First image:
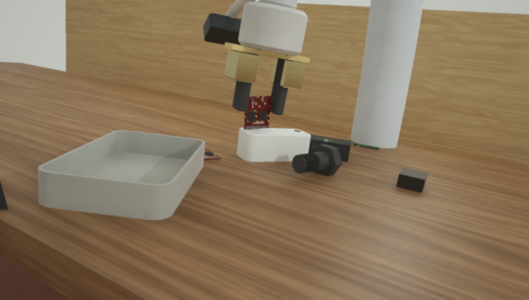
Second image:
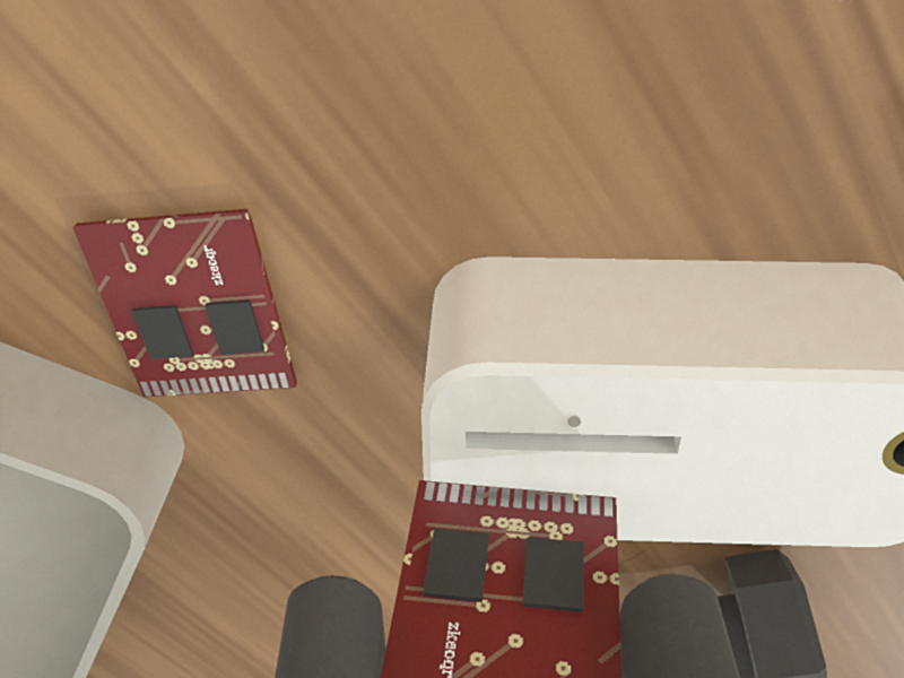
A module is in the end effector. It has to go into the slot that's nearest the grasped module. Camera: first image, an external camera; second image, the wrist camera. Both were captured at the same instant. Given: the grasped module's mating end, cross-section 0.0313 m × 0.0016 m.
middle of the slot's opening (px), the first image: [259, 130]
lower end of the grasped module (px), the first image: [256, 128]
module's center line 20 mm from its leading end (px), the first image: [257, 112]
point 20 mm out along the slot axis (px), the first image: [261, 113]
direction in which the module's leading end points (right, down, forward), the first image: [-0.08, 0.94, 0.34]
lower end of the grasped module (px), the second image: [516, 490]
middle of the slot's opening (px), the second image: [572, 442]
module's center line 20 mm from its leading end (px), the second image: [507, 600]
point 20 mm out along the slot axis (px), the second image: [582, 542]
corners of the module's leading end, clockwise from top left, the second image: [419, 479], [616, 496], [615, 502], [419, 485]
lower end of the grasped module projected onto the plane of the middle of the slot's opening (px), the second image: [516, 477]
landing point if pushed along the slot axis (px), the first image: [256, 131]
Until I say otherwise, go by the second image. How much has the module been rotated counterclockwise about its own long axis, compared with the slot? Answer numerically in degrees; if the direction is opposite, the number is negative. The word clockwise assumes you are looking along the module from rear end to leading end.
0
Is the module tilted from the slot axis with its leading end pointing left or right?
right
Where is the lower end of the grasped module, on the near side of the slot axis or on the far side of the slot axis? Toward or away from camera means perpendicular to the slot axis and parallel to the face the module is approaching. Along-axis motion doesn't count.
far side
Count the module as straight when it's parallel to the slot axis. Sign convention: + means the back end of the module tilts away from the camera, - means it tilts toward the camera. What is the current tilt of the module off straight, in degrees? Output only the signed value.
+4
